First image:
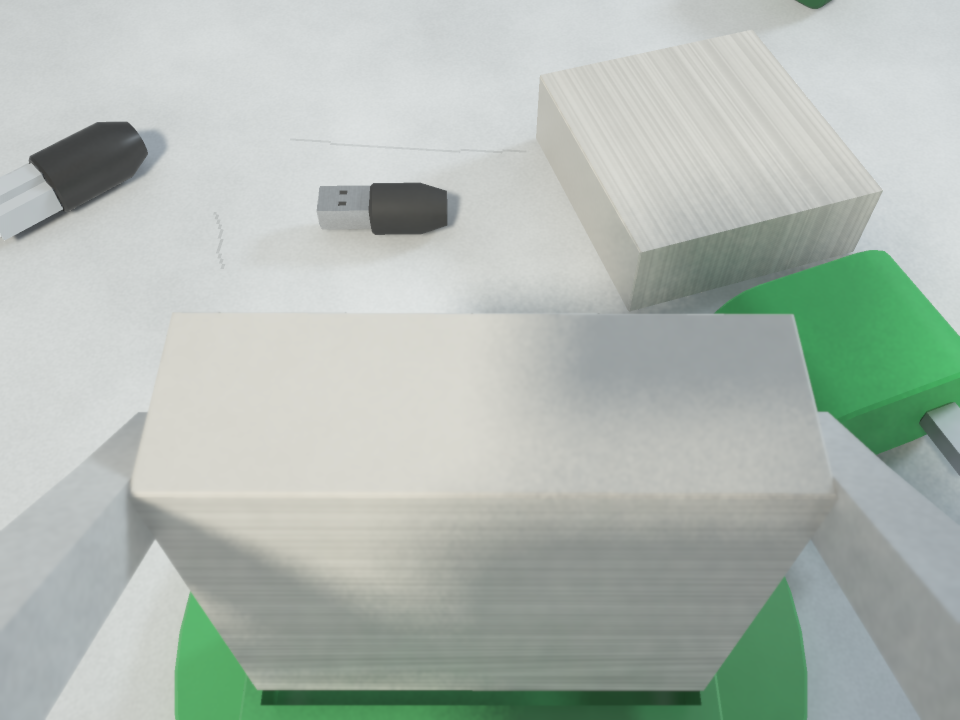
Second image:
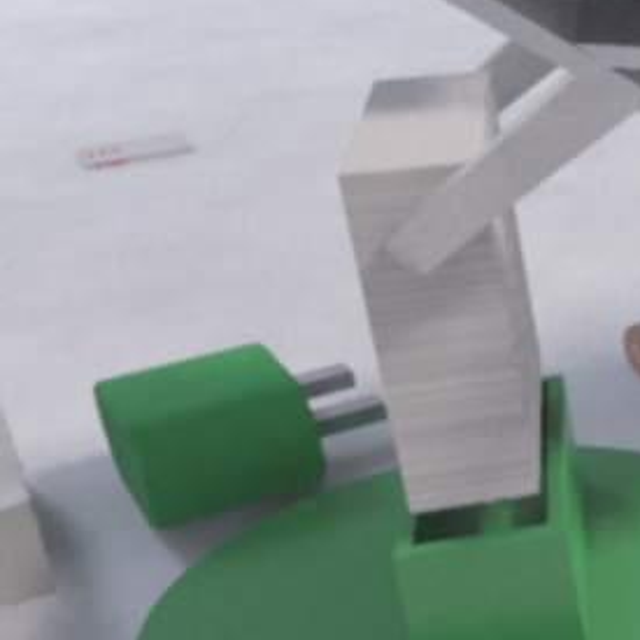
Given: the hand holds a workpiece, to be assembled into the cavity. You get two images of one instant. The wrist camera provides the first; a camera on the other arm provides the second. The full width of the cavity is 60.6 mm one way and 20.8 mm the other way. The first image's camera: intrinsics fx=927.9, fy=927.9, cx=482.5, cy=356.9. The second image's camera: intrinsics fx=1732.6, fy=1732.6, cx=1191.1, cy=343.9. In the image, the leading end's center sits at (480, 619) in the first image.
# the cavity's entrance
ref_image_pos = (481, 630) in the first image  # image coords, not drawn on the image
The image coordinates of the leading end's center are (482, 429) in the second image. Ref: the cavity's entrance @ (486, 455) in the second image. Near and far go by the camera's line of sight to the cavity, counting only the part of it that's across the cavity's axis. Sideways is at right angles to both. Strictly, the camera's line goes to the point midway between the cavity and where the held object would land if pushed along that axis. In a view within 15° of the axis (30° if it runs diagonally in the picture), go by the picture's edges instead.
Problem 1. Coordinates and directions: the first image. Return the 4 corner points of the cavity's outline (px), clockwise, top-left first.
(279, 562), (682, 562), (701, 705), (260, 705)

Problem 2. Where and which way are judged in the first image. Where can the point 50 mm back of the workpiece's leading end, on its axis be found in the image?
(483, 437)

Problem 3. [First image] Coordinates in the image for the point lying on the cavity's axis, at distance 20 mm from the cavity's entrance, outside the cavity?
(480, 577)

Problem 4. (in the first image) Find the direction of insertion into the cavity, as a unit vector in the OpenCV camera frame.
[0.00, 0.58, 0.82]

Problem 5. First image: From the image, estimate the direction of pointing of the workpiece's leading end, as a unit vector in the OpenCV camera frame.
[-0.01, 0.58, 0.82]

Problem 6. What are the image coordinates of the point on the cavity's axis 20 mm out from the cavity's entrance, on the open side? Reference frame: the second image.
(466, 352)

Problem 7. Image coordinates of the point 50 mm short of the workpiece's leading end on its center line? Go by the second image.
(429, 157)

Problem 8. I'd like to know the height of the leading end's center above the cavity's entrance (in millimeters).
5.0 mm

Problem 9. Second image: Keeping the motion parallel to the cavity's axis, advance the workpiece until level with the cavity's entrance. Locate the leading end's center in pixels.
(487, 455)

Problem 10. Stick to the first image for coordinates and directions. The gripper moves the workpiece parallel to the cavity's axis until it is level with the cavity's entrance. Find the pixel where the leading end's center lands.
(480, 631)

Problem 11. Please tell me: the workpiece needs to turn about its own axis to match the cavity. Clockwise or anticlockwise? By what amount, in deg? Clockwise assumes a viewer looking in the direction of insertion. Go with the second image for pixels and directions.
0°

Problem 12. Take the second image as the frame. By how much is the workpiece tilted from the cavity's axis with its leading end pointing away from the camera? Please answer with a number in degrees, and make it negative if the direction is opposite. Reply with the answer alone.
0
